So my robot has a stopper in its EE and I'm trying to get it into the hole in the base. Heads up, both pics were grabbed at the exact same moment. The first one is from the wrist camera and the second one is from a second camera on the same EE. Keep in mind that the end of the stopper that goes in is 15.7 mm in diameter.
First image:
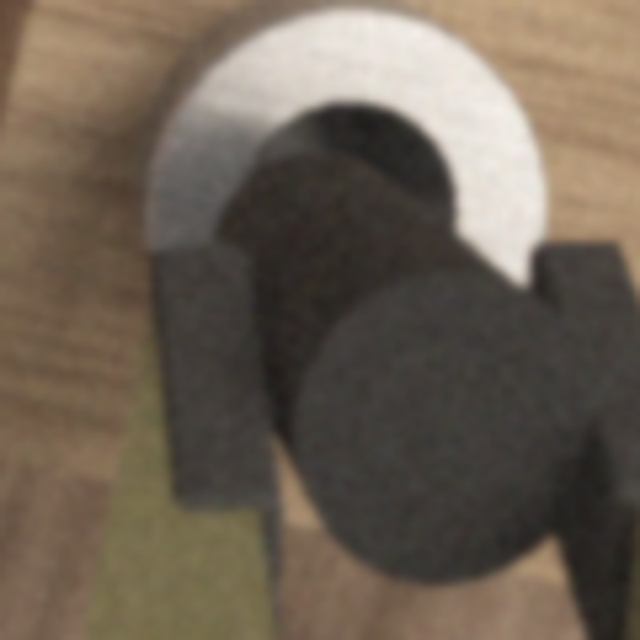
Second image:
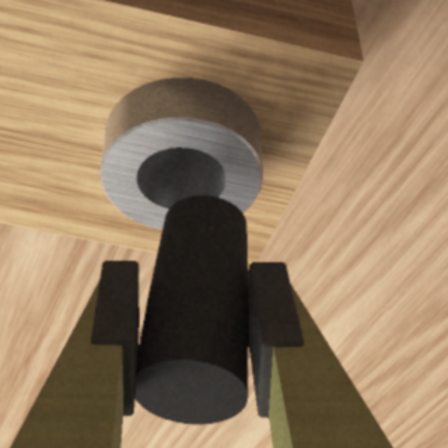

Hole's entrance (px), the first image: (349, 211)
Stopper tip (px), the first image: (312, 255)
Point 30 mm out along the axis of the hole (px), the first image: (436, 338)
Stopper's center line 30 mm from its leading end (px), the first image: (434, 411)
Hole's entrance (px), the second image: (181, 180)
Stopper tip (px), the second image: (205, 224)
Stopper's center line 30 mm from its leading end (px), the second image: (190, 377)
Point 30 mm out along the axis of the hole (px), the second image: (176, 320)
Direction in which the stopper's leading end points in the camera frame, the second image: [0.11, -0.70, 0.71]
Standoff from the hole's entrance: 10.5 mm
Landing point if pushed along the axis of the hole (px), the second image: (205, 179)
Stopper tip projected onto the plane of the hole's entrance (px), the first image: (289, 215)

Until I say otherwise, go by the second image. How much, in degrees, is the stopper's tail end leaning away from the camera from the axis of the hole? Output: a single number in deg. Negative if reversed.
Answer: -1

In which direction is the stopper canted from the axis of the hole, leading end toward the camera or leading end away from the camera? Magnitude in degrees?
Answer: Away, 1°

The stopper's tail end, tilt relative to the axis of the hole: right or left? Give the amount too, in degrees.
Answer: Left, 4°

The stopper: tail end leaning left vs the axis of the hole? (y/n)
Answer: Yes
